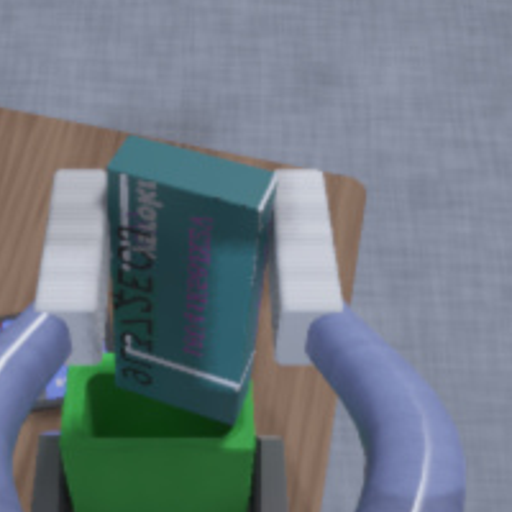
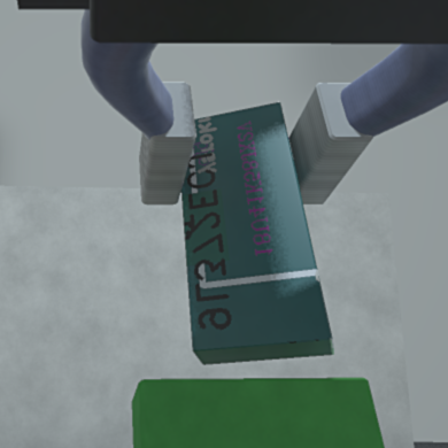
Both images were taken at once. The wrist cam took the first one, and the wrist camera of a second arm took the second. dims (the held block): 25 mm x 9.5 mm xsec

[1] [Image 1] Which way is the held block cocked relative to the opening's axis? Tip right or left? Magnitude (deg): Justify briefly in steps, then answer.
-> Tip at (182, 387)
50 mm back along its center line: (191, 195)
If it were straight, that would be at (180, 211)
The difference has a component of 11.4 px right
At about 6.45 px/mm, that's 11.4 / 6.45 = 1.8 mm
Its rear end leans asin(1.8 / 50) = 2° that way, so its tip points left
=> Left, 2 degrees
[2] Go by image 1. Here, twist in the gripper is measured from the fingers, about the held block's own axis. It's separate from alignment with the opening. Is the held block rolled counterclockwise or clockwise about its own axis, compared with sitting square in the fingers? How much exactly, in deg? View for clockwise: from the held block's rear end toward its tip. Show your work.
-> Across its tip, its midline runs from (124, 368) to (242, 407)
Square in the fingers, that would run from (119, 386) to (245, 388)
So it's rolled about 21° clockwise
=> Clockwise, 21 degrees
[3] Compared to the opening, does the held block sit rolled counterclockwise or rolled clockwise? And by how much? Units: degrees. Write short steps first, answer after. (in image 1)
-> Across its tip, its midline runs from (124, 368) to (242, 407)
Matched to the opening, that would run from (119, 386) to (245, 388)
So it's rolled about 21° clockwise
=> Clockwise, 21 degrees
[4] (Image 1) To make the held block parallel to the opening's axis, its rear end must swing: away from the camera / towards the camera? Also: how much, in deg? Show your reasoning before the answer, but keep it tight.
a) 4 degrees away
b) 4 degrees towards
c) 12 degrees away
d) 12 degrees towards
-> Tip at (182, 387)
50 mm back along its center line: (191, 195)
If it were straight, that would be at (180, 211)
The difference has a component of 16.1 px away from the camera
At about 4.62 px/mm, that's 16.1 / 4.62 = 3.5 mm
Its rear end leans asin(3.5 / 50) = 4° that way, so its tip points towards the camera
=> b
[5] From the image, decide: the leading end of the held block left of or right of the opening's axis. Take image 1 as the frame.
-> Right
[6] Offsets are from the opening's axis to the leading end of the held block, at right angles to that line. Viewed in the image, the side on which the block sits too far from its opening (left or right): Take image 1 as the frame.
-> Right
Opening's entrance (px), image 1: (158, 398)
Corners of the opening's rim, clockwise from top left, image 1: (85, 367), (232, 367), (235, 432), (79, 432)
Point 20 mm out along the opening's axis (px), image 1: (155, 342)
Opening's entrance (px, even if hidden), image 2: (240, 390)
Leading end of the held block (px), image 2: (263, 353)
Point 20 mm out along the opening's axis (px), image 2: (226, 283)
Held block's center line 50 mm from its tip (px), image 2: (232, 140)
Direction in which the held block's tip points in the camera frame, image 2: [-0.02, 0.80, -0.60]
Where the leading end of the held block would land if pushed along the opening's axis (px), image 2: (268, 388)
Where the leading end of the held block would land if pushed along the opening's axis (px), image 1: (182, 403)
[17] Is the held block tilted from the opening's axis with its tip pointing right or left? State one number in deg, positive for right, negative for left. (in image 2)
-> -1
